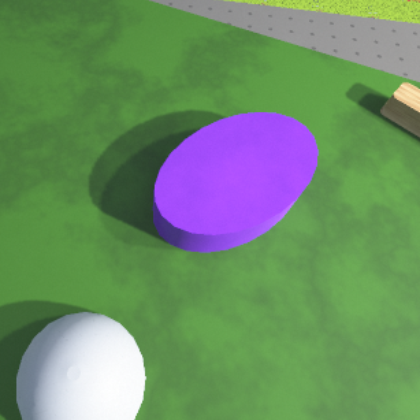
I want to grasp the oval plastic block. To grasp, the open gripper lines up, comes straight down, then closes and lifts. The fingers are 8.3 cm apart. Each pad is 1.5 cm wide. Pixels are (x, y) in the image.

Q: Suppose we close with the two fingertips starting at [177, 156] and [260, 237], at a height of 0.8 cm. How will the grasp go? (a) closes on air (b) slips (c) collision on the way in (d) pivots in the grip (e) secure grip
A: e
